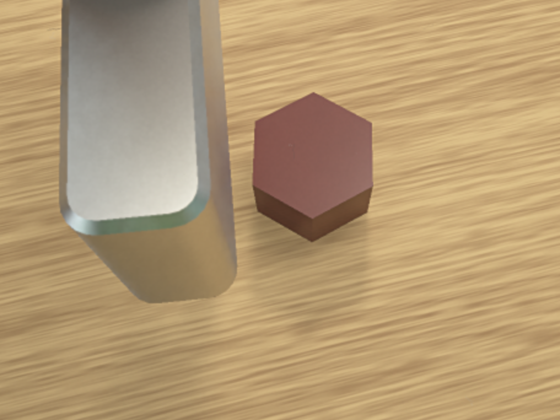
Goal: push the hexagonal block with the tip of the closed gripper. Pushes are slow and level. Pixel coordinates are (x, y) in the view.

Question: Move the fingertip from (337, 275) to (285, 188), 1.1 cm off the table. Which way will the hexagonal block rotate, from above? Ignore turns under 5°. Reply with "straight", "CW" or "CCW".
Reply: CW
